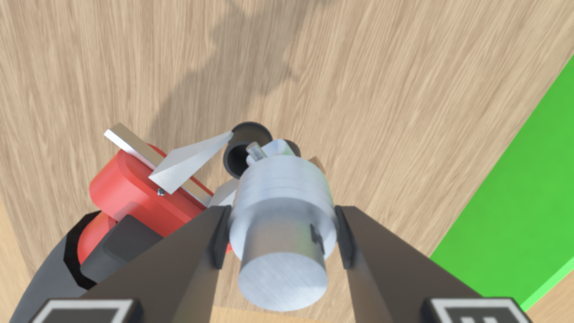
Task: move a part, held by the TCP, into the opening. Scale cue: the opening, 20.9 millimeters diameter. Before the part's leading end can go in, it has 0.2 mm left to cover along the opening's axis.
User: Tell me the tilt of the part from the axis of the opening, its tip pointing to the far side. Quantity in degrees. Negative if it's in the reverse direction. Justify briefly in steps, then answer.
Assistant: If it were straight, the part would be seen about 27° from end-on
It's seen about 27° from end-on
Its rear end leans 27 - 27 = 0°
Final answer: 0
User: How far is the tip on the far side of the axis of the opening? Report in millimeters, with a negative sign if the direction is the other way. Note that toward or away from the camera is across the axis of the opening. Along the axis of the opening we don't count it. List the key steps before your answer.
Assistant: Tip at x=283, y=154, opening at x=245, y=161
Gap along the axis ≈ 0.2 mm
Pushed straight in, it lands at x=283, y=154
Its miss has a component of 12.7 px to the near side
Scale that way ≈ 1.61 px/mm
Offset = 12.7 / 1.61 = 7.9 mm
Final answer: -7.9
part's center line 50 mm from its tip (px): x=283, y=215
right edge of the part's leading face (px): x=299, y=156
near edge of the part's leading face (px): x=286, y=139
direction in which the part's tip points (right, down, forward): [-0.01, -0.48, 0.87]
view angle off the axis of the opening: 30 degrees
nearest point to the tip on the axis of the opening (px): x=245, y=162
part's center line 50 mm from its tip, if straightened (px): x=283, y=215
